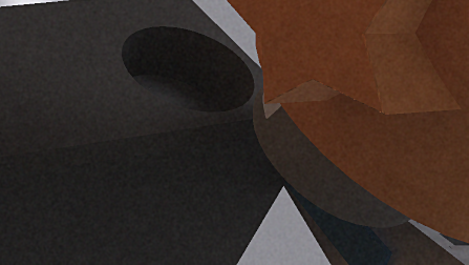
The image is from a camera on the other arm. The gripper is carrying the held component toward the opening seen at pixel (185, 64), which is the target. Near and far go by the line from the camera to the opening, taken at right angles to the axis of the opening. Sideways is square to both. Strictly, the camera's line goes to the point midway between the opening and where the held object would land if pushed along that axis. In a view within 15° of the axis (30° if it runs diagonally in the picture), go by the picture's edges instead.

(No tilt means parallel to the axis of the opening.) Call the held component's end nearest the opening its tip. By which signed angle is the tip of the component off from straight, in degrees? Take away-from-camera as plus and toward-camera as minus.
+3°
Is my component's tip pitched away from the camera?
Yes.
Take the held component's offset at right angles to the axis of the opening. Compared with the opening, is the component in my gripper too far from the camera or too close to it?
It's too close to the camera.
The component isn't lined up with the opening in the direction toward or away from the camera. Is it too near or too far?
Too near
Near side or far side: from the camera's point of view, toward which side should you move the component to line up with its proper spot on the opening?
Far side
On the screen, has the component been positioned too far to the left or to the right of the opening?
It has been positioned too far to the right.
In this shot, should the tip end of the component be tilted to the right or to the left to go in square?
It should be tilted to the right.
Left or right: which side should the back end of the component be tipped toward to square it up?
Left
